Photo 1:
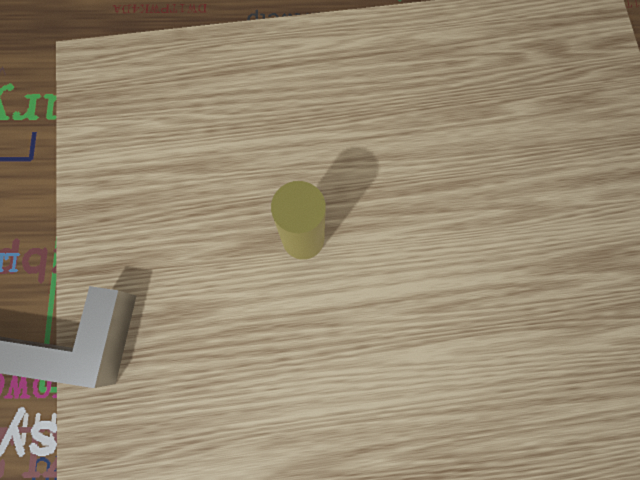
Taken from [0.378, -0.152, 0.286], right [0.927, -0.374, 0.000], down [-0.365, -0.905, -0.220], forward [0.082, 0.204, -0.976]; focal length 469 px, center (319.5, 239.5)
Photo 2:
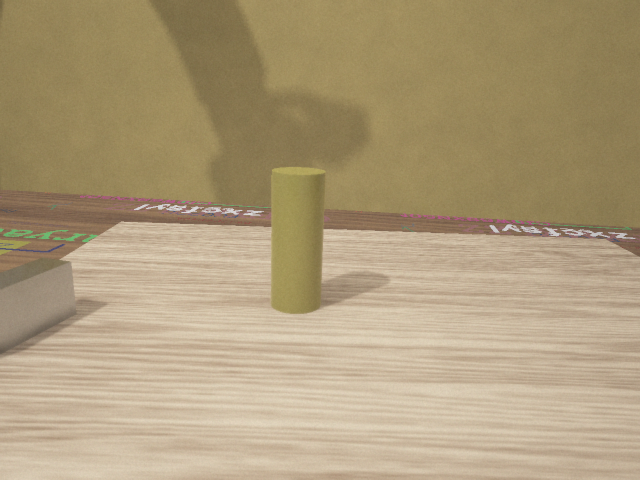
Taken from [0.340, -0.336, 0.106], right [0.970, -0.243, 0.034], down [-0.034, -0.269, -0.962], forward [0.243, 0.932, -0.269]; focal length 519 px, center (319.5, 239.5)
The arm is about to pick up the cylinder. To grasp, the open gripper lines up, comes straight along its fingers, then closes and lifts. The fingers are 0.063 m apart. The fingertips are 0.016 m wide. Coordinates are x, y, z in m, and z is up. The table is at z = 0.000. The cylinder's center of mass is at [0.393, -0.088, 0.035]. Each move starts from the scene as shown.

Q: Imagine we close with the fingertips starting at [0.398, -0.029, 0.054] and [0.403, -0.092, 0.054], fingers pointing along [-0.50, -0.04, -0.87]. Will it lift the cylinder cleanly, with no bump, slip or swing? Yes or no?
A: No

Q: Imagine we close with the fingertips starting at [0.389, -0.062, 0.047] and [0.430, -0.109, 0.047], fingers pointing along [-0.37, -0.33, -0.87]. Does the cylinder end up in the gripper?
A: No

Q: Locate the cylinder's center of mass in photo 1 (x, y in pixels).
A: [301, 225]

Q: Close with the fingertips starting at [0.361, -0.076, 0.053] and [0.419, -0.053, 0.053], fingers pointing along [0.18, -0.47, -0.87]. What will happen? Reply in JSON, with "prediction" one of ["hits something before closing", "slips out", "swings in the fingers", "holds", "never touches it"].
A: {"prediction": "never touches it"}

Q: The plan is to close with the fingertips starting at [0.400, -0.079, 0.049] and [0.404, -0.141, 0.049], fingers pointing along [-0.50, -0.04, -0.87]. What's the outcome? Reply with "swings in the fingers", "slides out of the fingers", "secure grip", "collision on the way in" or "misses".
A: collision on the way in

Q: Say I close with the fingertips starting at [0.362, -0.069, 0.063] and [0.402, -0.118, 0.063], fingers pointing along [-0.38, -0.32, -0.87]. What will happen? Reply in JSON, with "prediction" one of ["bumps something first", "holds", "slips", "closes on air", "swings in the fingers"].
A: {"prediction": "holds"}

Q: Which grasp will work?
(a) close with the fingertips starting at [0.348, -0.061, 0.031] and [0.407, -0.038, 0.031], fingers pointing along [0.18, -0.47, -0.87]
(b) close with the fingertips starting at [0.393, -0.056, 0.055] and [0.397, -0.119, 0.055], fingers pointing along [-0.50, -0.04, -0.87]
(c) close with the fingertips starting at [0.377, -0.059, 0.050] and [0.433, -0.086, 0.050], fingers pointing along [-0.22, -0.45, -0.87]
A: (b)

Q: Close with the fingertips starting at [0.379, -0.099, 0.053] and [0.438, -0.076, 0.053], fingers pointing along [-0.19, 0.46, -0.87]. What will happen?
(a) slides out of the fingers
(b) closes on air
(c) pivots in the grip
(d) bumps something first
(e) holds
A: e

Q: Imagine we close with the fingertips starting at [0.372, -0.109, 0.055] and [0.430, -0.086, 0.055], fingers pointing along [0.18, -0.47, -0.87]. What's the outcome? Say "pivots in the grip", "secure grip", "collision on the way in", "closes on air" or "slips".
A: secure grip

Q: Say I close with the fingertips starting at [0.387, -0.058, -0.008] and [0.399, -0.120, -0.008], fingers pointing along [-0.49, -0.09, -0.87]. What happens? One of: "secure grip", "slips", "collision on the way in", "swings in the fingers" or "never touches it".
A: collision on the way in

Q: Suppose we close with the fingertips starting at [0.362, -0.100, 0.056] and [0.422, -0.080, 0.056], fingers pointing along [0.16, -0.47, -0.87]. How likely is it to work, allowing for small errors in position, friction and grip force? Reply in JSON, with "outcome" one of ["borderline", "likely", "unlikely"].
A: {"outcome": "likely"}
